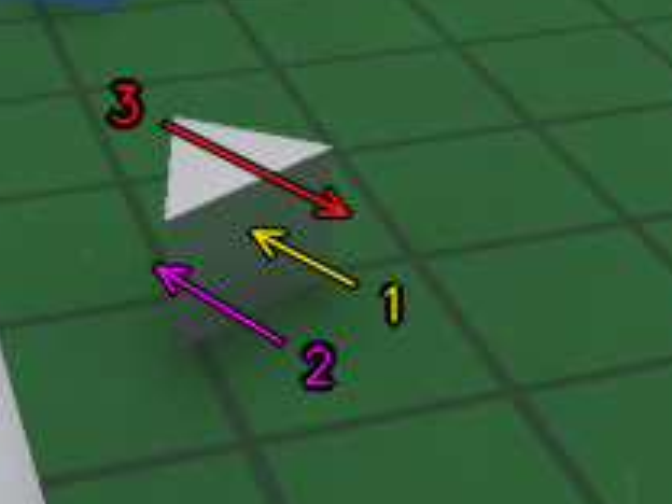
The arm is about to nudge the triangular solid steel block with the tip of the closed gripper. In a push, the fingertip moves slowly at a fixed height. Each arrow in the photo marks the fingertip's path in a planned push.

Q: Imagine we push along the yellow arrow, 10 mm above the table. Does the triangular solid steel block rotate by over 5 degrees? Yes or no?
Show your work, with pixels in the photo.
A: The push goes from [353, 284] to [254, 232].
In the photo, it goes mostly left.
The center of mass is at [226, 224]. Projected to the push's height, it's at [227, 238].
The push's line passes above the center of mass.
Pushing left, above the center of mass, turns it counterclockwise.
Answer: Yes
